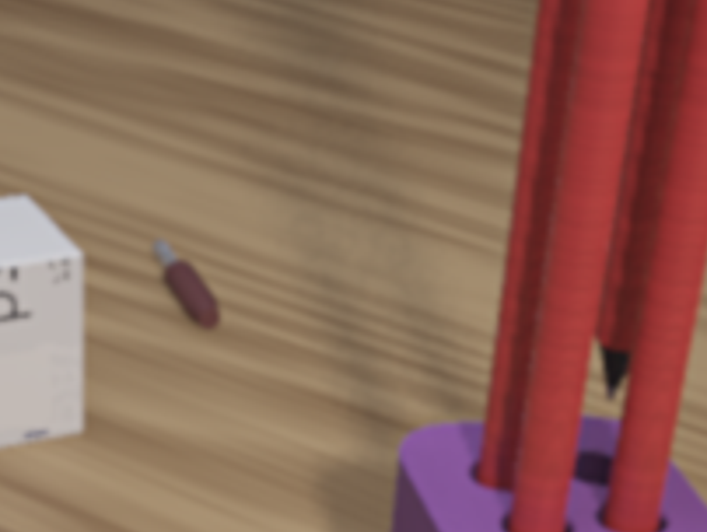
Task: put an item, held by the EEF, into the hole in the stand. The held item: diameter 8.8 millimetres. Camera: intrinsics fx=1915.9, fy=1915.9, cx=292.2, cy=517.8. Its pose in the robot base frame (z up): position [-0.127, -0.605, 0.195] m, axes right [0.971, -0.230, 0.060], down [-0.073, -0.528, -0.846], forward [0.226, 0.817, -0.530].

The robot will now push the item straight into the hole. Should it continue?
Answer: Yes. It's lined up and straight, so push it straight in.

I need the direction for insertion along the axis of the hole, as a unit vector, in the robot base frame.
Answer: [0.00, 0.00, -1.00]

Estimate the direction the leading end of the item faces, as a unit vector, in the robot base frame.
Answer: [0.00, 0.00, -1.00]

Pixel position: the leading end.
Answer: (610,400)

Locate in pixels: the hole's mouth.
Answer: (594,466)

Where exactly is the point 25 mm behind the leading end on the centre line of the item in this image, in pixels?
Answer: (633,261)

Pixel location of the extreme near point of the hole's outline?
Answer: (591,483)

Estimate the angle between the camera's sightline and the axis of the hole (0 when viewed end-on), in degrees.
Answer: 61

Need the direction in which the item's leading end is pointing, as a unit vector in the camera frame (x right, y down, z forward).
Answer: [-0.06, 0.85, 0.53]

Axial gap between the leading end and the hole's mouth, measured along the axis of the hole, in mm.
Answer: 13.1 mm

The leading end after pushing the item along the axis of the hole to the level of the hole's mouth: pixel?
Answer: (598,467)

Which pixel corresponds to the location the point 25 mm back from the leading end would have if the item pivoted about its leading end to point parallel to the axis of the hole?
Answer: (633,261)
